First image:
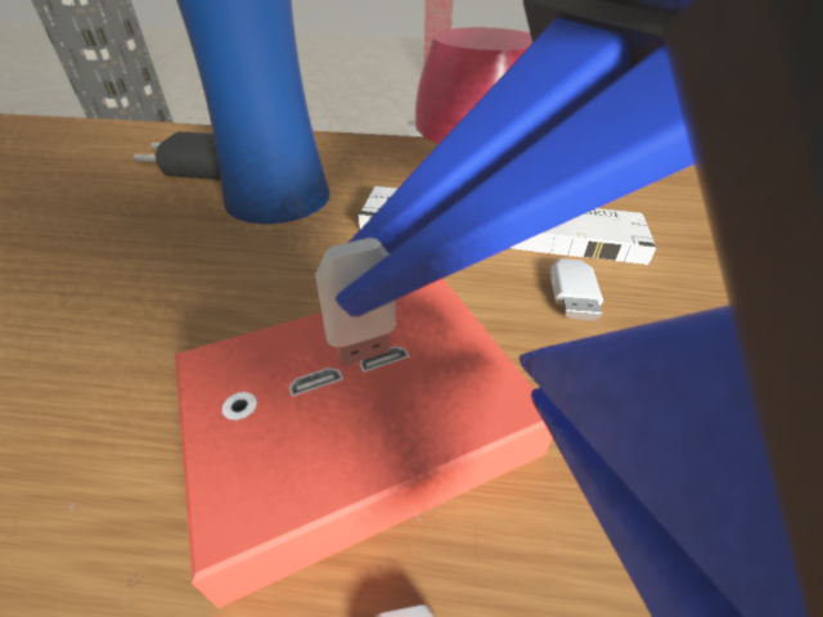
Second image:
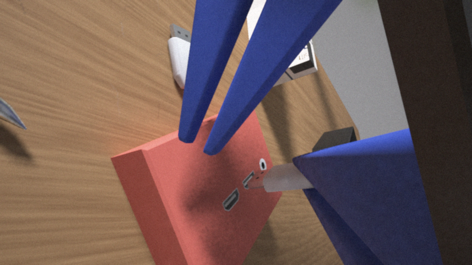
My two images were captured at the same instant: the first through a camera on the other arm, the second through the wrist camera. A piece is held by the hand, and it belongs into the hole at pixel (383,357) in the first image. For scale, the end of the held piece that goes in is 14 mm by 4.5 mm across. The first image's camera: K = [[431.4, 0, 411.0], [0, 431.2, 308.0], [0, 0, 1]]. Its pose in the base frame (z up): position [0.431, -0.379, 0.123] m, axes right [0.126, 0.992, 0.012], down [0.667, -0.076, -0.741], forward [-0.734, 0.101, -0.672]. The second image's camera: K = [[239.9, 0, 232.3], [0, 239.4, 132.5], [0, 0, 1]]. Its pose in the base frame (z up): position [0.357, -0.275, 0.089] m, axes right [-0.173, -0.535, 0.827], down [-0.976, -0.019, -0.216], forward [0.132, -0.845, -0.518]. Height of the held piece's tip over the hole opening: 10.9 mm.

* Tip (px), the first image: (363, 354)
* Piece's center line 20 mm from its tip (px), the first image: (358, 301)
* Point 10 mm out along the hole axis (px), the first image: (382, 335)
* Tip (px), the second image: (253, 180)
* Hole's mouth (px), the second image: (231, 200)
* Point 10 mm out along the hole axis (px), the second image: (249, 198)
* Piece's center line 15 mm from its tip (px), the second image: (282, 176)
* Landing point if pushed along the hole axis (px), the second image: (235, 182)
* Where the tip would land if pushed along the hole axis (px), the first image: (365, 378)

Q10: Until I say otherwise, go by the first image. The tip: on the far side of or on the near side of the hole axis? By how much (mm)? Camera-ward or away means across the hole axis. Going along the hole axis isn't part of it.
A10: 7.7 mm to the near side

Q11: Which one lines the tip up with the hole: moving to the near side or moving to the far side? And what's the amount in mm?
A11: 7.7 mm to the far side

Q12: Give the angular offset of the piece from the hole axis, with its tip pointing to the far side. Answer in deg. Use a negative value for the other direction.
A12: 0

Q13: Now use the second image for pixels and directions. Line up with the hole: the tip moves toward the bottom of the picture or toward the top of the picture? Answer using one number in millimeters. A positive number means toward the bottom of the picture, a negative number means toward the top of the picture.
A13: 8.3

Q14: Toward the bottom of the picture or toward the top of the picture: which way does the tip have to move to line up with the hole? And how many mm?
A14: 8.3 mm down

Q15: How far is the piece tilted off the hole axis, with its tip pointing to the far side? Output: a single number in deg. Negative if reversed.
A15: 0
